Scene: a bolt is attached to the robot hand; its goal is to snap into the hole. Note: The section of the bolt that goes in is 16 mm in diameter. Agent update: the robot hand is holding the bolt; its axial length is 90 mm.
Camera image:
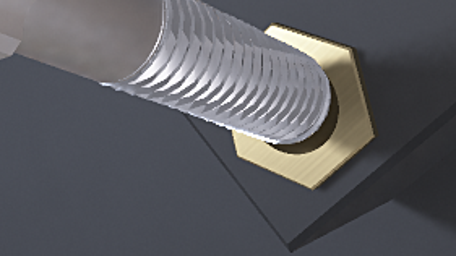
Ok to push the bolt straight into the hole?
No. Tilt the bolt's tail end 17° toward the bottom of the picture, pivoting on its tip. Move the bolt 1.3 mm toward the bottom of the picture and 4.4 mm to the far side. Then guide it straight in.
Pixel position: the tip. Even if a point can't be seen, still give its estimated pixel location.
[287, 97]
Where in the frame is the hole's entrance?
[290, 105]
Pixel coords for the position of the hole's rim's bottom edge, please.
[303, 153]
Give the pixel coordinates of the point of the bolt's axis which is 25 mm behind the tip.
[202, 61]
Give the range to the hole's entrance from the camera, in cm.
15.8 cm
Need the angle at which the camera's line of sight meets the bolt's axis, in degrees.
31
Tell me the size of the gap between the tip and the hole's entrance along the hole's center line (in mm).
9.8
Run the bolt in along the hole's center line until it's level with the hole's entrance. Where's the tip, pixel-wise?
[311, 93]
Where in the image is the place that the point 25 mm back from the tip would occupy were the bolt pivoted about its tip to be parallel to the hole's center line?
[212, 112]
